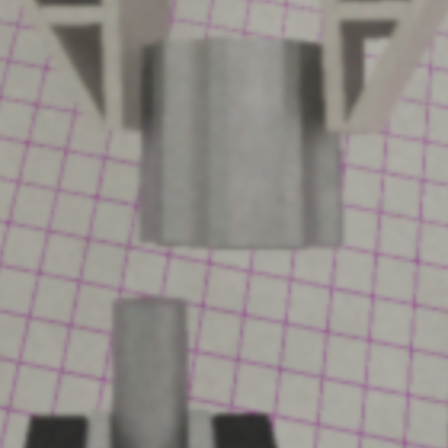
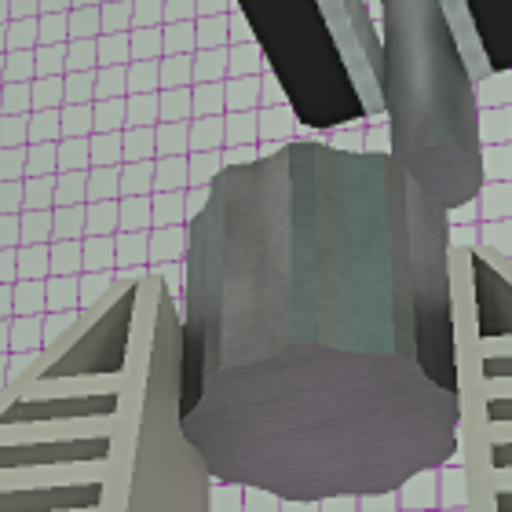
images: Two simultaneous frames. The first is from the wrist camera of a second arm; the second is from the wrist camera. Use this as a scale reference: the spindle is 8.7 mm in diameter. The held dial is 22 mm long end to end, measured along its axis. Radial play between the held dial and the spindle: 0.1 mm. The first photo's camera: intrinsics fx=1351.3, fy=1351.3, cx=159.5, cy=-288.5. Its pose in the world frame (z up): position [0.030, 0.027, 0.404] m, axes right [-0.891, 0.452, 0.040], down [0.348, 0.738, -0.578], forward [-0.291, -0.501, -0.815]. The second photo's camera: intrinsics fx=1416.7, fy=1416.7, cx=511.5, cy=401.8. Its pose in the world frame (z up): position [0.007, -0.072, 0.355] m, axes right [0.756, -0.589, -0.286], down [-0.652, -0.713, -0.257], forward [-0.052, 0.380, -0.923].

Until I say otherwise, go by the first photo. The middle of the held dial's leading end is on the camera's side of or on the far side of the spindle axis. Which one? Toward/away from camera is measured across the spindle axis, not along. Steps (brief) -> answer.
The first photo: leading end at [242, 244], spindle at [150, 301]
The second photo: leading end at [320, 231], spindle at [438, 178]
Let g be the gap along the axis, d the offset away from the first photo's camera, and s the offset to the right in the first photo
s ≈ 10.6 mm
In the first photo it looks 5.9 mm out along the axis: 0.99 g + 0.11 d = 5.9
In the second photo it looks 3.8 mm out along the axis: 0.7 g + 0.69 d + 0.17 s = 3.8
Solving: g = 6.4 mm, d = -3.6 mm
So: Camera's side

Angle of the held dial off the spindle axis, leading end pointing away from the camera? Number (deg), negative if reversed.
-2

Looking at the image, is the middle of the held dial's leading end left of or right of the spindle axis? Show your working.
Leading end at [242, 244], spindle at [150, 301]
Gap along the axis ≈ 6.4 mm
Pushed straight on, it lands at [243, 305]
Its miss has a component of 93.3 px right
Scale that way ≈ 8.79 px/mm
Offset = 93.3 / 8.79 = 10.6 mm
So: Right

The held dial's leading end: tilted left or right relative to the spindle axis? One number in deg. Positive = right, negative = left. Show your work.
Leading end at [242, 244]
20 mm back along its center line: [241, 62]
If it were straight, that would be at [239, 62]
The difference has a component of 2.2 px right
At about 8.46 px/mm, that's 2.2 / 8.46 = 0.3 mm
Its tail end leans asin(0.3 / 20) = 1° that way, so its leading end points left
So: -1
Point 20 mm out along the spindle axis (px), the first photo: [150, 119]
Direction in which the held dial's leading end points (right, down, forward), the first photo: [-0.01, 0.95, -0.32]
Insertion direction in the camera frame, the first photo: [0.00, 0.96, -0.29]
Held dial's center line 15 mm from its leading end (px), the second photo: [323, 362]
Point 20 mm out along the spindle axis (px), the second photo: [454, 341]
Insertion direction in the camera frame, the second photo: [-0.10, -0.80, 0.59]
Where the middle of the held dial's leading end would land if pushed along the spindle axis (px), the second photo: [319, 181]
